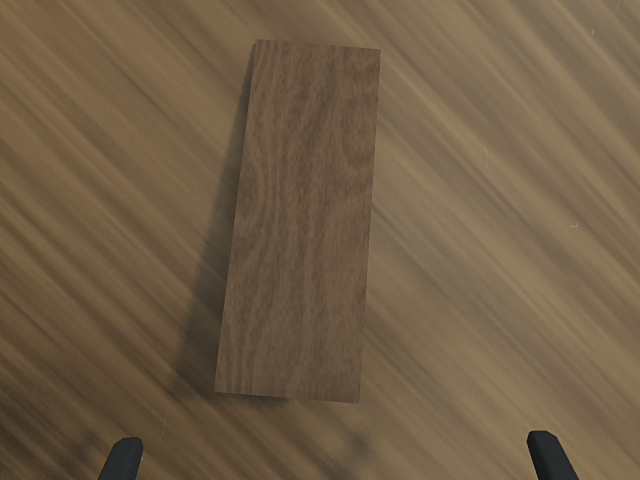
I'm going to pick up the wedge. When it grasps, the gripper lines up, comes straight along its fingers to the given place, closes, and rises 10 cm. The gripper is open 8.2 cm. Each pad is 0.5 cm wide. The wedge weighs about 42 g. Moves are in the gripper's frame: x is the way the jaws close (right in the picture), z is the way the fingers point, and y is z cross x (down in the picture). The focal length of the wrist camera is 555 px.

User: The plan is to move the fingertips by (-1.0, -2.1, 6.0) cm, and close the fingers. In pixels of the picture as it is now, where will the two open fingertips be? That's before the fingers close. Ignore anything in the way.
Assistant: (149, 217) and (439, 210)

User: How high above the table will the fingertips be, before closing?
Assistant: 1.3 cm

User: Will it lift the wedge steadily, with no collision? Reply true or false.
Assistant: true

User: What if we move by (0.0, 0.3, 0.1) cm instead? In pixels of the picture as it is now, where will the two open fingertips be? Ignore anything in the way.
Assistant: (146, 445) and (523, 439)
